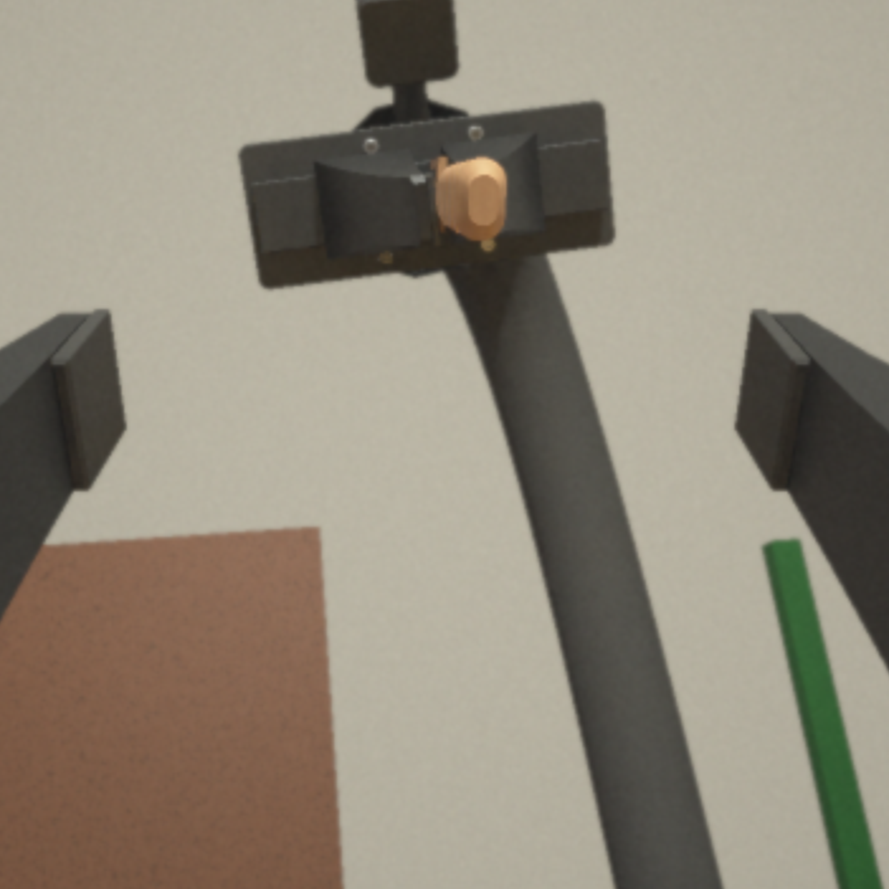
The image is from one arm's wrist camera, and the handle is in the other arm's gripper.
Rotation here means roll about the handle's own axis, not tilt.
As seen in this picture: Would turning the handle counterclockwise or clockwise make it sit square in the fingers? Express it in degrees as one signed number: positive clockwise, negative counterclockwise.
-9
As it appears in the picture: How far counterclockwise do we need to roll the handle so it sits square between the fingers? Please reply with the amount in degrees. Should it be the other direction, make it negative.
9
